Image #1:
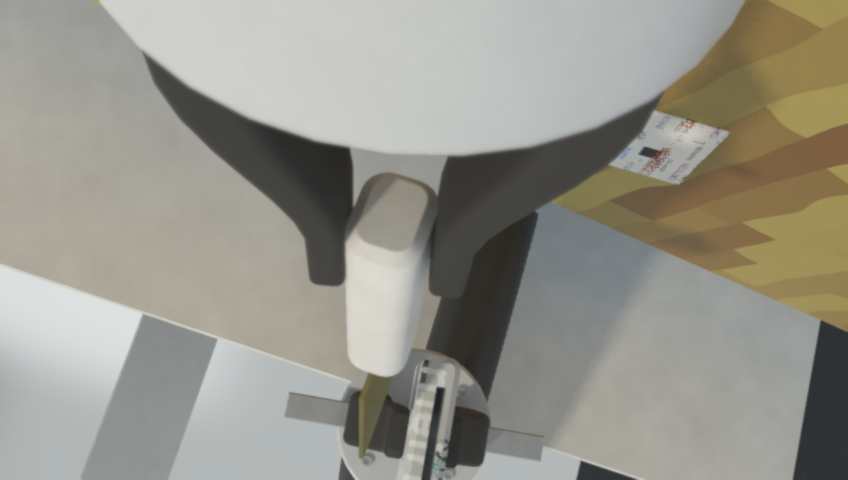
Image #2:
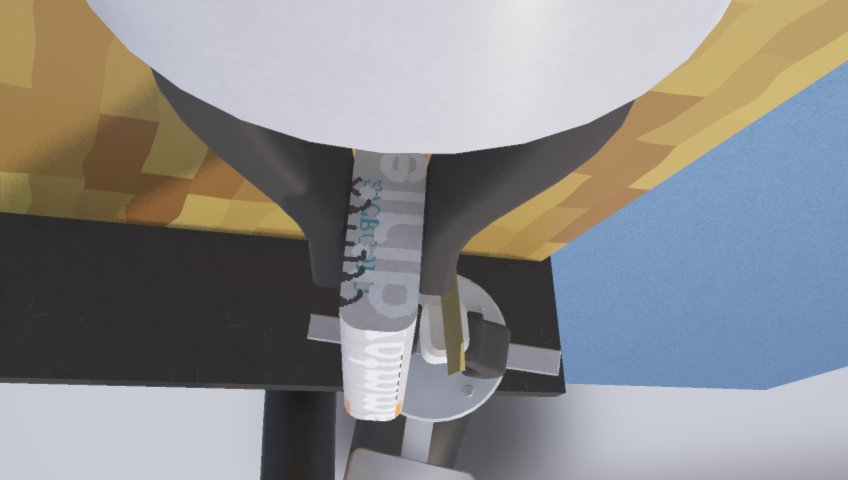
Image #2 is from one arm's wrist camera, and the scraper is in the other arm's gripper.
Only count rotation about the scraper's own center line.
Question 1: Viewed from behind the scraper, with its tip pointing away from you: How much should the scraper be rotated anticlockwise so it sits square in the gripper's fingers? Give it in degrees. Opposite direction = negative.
14
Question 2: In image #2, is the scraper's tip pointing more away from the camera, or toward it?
Toward
